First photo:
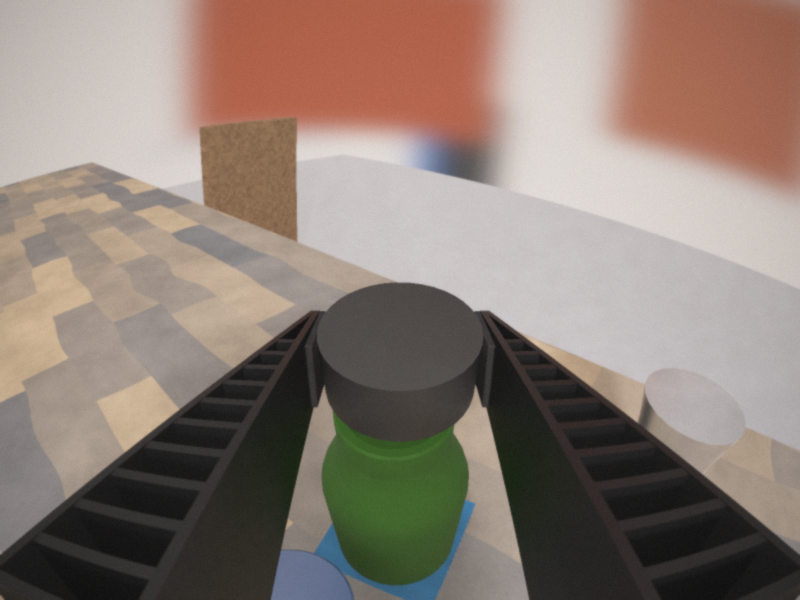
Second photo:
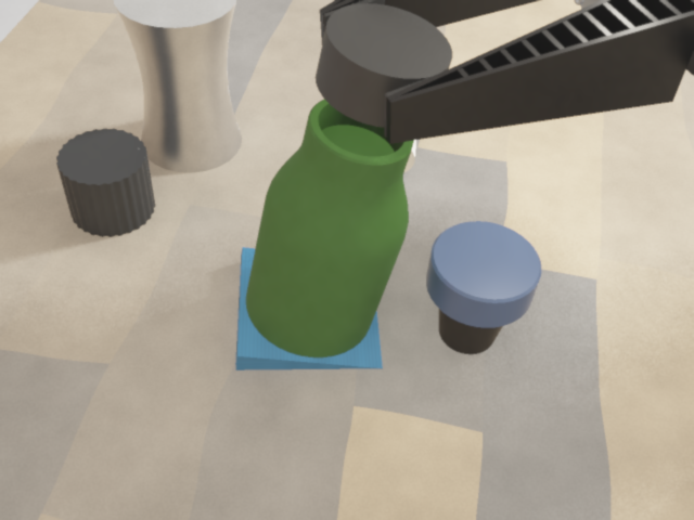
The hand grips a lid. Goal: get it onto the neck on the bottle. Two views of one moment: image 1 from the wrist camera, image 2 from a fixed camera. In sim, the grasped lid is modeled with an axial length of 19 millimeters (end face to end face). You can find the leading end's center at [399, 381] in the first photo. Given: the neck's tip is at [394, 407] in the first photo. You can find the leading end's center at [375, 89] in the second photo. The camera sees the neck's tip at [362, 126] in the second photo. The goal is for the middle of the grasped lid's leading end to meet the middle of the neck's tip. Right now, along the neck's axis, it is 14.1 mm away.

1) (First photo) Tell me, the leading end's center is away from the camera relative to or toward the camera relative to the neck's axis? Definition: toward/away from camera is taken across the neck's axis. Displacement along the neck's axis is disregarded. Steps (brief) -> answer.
The first photo: leading end at [399, 381], neck at [394, 407]
The second photo: leading end at [375, 89], neck at [362, 126]
Let g be the gap along the axis, d the offset away from the first photo's camera, and s the offset to the right in the first photo
s ≈ 1.7 mm
In the first photo it looks 7.1 mm out along the axis: 0.63 g + 0.77 d - 0.01 s = 7.1
In the second photo it looks 13.0 mm out along the axis: 0.81 g - 0.36 d + 0.46 s = 13.0
Solving: g = 14.1 mm, d = -2.3 mm
=> Toward

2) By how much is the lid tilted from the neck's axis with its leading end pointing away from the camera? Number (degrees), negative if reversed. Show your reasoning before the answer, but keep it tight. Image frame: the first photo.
If it were straight, the lid would be seen about 43° from end-on
It's seen about 43° from end-on
Its tail end leans 43 - 43 = 0°
=> 0

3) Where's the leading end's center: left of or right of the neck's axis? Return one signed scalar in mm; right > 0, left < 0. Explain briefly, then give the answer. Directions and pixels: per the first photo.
Leading end at [399, 381], neck at [394, 407]
Gap along the axis ≈ 14.1 mm
Pushed straight on, it lands at [399, 413]
Its miss has a component of 5.6 px right
Scale that way ≈ 3.37 px/mm
Offset = 5.6 / 3.37 = 1.7 mm
=> 1.7
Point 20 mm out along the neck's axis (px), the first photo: [393, 360]
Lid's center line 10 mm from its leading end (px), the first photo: [400, 355]
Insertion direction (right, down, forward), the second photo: [-0.22, 0.66, 0.72]
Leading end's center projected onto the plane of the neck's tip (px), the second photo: [365, 123]

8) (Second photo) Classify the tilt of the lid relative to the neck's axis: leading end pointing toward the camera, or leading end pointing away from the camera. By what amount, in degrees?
0°
